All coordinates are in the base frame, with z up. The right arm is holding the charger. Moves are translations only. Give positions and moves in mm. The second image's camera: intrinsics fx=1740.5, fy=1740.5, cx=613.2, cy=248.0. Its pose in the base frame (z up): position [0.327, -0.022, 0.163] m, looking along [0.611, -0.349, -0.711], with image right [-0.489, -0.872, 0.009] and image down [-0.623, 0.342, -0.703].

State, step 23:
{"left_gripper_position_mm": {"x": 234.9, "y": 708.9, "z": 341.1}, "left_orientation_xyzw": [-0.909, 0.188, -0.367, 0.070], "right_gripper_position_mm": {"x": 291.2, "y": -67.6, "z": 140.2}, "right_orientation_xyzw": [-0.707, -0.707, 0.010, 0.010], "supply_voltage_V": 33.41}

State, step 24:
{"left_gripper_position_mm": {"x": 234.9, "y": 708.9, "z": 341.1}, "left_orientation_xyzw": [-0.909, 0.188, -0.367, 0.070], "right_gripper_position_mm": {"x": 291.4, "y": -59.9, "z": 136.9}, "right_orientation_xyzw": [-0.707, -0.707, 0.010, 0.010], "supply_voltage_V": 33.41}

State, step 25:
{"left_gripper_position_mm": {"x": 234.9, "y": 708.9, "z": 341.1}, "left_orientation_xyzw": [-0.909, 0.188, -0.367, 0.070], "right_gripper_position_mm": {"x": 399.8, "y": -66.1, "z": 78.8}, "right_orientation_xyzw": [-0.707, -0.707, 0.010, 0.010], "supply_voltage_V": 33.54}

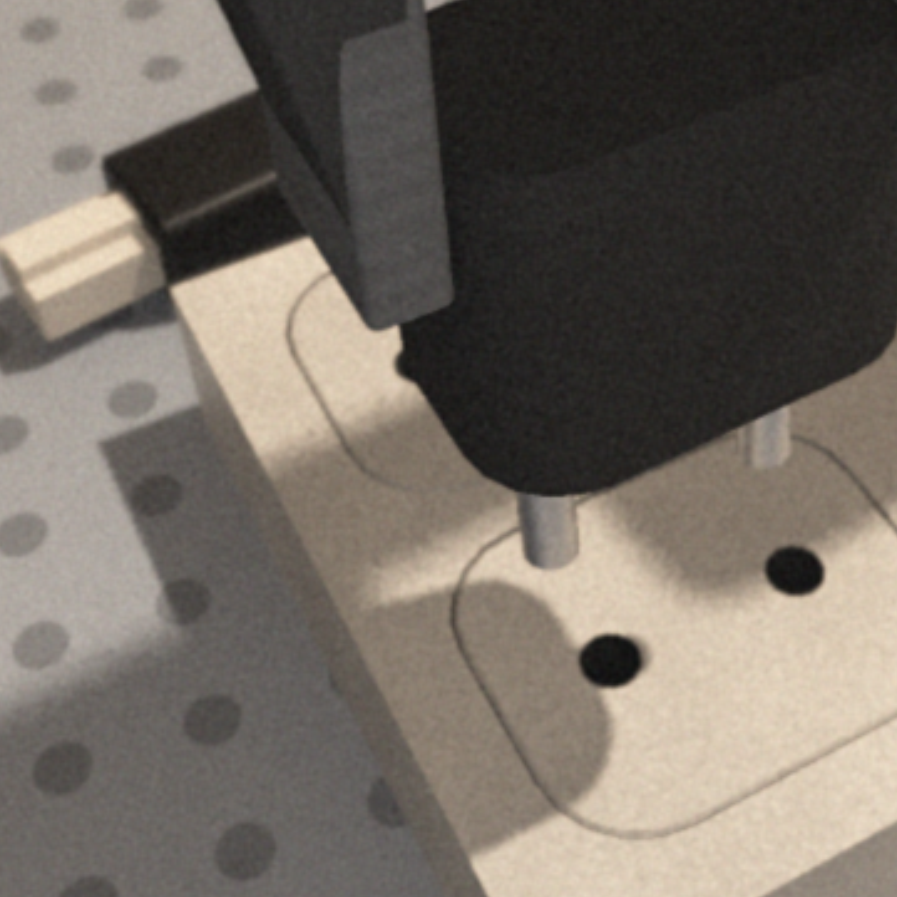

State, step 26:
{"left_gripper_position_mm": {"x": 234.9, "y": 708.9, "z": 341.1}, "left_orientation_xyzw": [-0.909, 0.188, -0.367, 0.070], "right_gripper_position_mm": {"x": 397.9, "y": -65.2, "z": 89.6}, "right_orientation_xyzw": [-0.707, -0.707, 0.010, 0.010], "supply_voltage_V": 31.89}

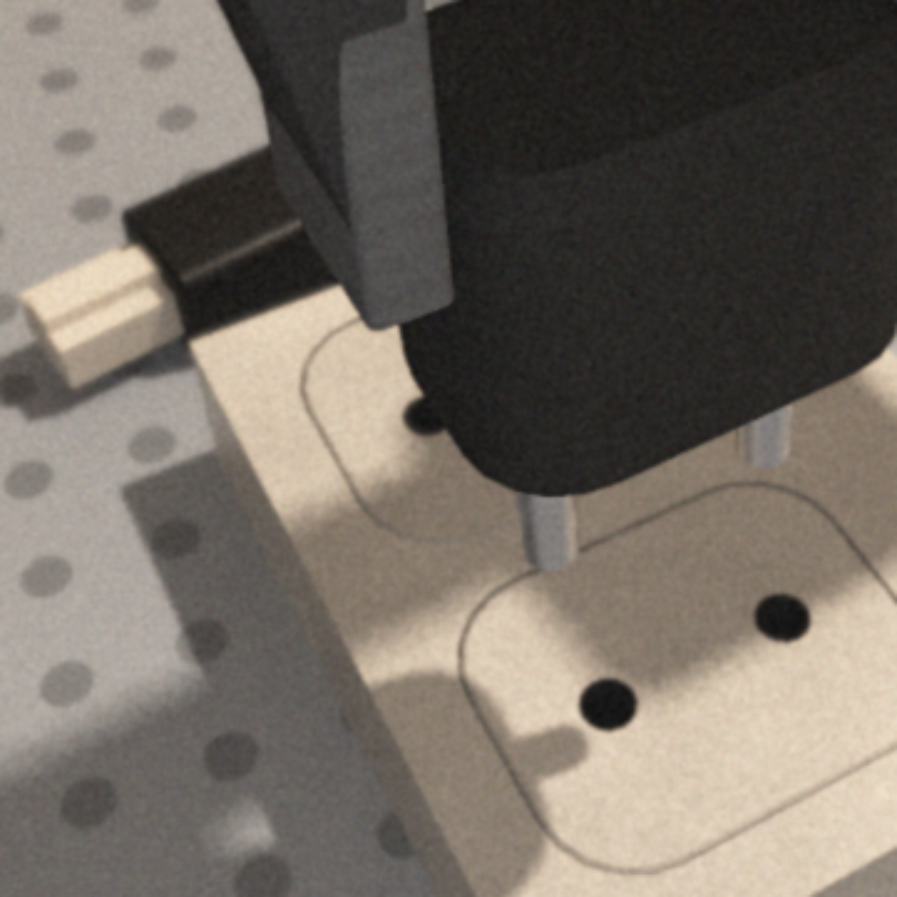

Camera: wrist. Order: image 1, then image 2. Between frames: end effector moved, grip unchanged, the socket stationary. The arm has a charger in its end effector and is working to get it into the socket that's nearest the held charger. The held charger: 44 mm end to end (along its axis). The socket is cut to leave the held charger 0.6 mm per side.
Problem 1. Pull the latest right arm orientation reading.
[-0.707, -0.707, 0.010, 0.010]
